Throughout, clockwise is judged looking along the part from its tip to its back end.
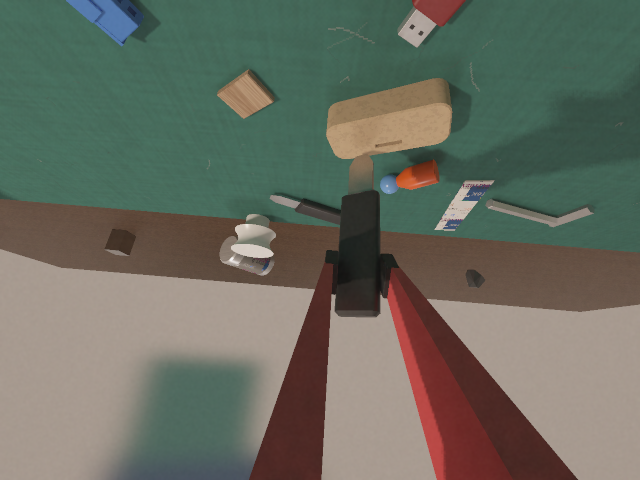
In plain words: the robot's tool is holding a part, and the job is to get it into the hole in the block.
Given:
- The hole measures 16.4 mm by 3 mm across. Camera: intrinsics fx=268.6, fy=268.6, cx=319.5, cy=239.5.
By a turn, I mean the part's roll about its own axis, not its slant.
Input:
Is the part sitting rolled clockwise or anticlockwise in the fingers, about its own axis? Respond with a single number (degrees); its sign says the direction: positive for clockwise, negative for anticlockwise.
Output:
25
